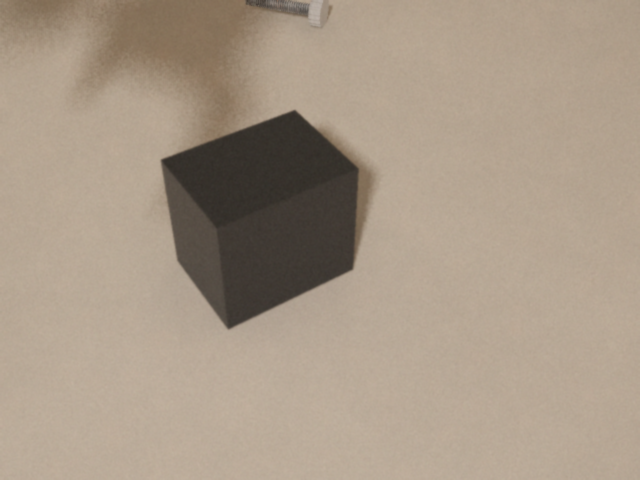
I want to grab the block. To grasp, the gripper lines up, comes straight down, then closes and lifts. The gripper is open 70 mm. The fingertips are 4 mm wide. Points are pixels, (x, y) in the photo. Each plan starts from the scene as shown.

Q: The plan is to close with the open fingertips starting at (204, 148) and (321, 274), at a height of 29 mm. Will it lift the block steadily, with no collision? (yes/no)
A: yes

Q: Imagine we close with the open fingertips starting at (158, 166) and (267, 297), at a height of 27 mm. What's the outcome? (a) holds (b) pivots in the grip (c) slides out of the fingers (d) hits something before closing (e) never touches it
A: a

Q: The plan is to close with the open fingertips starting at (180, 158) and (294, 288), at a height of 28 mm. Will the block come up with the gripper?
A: Yes

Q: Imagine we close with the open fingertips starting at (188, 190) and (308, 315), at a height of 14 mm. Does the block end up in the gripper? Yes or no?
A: Yes

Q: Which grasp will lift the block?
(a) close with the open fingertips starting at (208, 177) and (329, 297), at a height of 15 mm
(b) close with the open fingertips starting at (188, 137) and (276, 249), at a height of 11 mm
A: (a)

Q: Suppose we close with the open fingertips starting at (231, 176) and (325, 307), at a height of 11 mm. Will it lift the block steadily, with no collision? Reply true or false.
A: true
